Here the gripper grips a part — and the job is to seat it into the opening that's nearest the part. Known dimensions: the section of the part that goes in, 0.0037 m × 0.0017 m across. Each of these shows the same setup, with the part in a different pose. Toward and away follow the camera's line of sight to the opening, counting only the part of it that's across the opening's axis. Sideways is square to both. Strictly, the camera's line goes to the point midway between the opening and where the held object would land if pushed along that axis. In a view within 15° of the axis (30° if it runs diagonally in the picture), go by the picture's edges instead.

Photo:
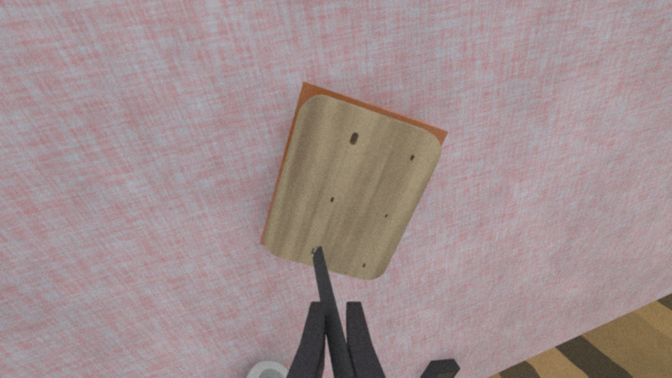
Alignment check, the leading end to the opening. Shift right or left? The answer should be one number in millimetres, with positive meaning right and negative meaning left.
-1
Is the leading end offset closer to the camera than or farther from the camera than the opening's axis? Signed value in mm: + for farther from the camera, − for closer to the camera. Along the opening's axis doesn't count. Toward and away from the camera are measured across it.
-4
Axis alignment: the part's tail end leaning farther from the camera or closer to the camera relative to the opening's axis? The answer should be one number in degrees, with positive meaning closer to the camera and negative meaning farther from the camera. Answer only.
+6
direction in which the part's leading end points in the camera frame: [-0.17, -0.29, 0.94]

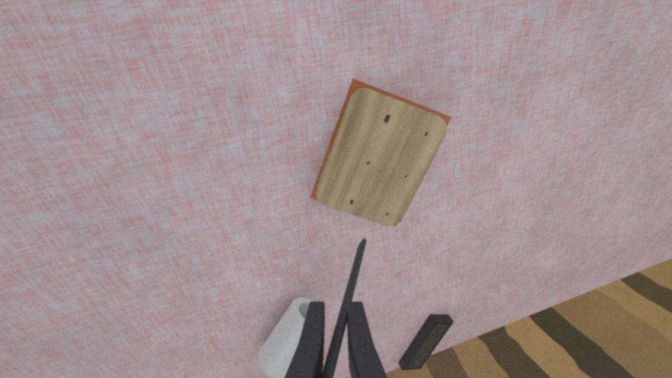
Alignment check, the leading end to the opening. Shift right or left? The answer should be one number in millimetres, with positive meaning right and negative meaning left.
-4
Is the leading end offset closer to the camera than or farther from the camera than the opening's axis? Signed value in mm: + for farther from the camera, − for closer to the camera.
-9
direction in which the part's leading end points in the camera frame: [0.23, -0.39, 0.89]

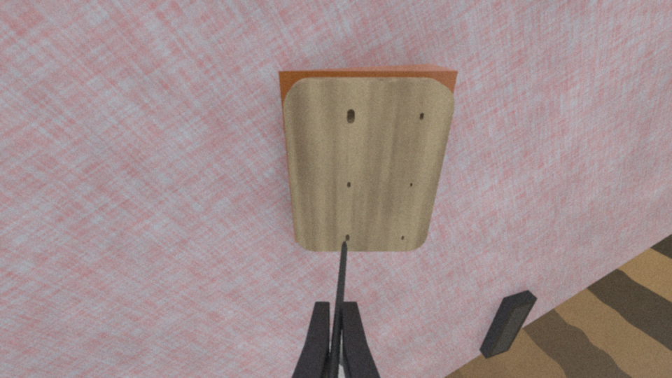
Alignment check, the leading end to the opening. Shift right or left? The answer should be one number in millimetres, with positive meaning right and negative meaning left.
+2
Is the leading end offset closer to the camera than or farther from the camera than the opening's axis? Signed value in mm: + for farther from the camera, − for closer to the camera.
+3
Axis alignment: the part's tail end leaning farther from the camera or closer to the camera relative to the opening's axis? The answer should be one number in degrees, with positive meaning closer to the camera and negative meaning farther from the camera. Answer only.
+11
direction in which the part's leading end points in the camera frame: [0.08, -0.34, 0.94]

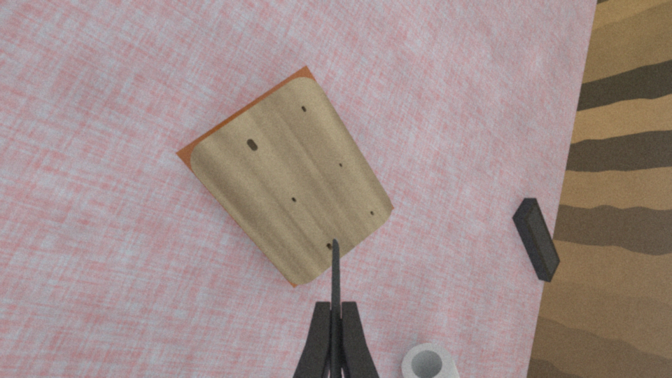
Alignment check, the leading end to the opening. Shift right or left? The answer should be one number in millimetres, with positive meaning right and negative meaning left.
-3
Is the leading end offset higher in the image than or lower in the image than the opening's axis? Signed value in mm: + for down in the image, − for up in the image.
-3
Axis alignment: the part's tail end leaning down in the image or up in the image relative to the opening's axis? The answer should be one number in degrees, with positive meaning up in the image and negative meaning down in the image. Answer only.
-11
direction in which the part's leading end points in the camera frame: [0.00, -0.38, 0.92]

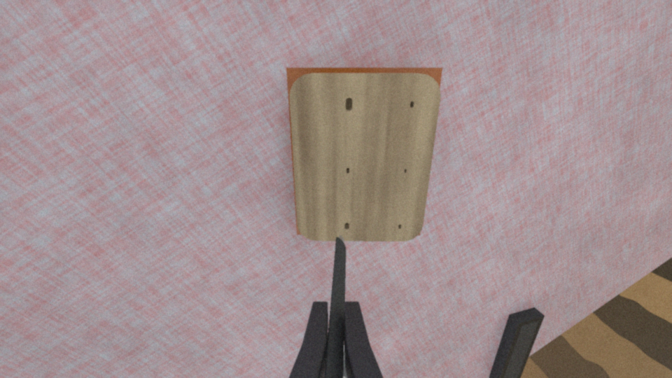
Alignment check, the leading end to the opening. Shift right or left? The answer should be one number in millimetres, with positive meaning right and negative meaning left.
+3
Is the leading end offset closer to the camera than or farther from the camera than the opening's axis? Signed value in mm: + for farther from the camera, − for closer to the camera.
+2
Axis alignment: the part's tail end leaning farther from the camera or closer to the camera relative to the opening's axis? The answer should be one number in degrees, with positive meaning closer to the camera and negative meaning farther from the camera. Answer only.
-1
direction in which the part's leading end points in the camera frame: [0.05, -0.41, 0.91]

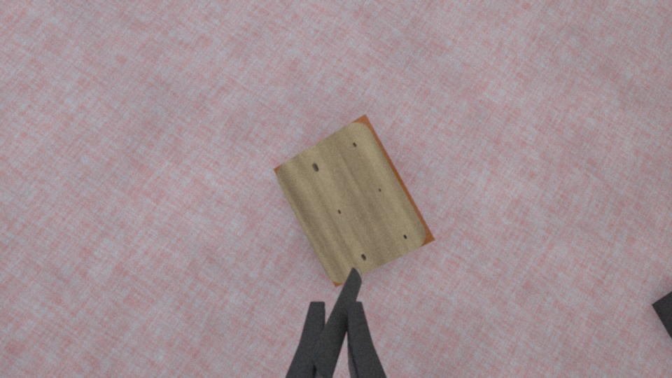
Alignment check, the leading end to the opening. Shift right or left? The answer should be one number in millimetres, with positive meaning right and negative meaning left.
0
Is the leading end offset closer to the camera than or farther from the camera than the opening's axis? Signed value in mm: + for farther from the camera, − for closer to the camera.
0
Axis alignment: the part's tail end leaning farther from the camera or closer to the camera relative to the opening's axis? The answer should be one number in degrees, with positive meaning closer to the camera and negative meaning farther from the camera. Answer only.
0
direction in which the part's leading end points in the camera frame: [0.20, -0.04, 0.98]

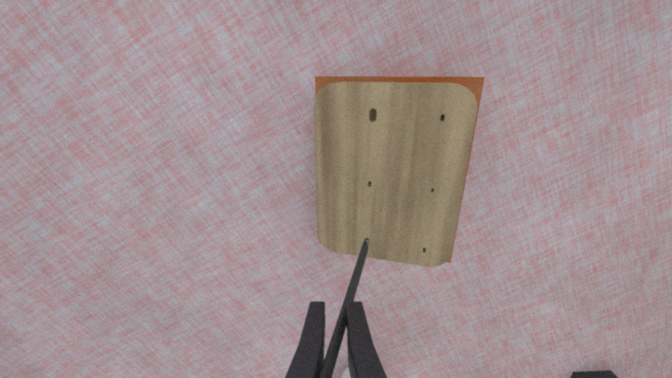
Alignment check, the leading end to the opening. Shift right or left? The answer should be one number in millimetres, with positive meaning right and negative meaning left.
0
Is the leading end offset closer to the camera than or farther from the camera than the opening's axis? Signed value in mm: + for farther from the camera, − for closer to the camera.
0
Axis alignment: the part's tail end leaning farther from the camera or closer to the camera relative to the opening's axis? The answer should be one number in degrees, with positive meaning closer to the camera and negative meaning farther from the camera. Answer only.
0
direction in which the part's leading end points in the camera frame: [0.26, -0.36, 0.89]
